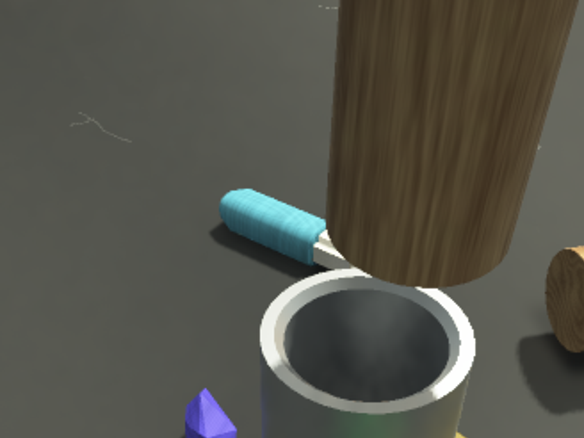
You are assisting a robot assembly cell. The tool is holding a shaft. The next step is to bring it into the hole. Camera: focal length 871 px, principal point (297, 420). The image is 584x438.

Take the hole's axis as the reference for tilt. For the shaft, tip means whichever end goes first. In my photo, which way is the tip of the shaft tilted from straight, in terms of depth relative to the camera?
Away from the camera
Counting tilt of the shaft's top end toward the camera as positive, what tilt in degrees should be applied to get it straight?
-3.7°
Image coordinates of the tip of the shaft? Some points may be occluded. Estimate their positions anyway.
(418, 224)
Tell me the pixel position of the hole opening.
(367, 334)
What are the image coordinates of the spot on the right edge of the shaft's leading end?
(511, 235)
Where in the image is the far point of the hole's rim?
(374, 282)
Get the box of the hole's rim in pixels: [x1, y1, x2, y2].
[284, 282, 451, 394]
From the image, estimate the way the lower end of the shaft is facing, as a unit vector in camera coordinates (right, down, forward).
[-0.03, 0.62, 0.78]
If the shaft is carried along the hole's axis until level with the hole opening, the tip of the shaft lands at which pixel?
(401, 338)
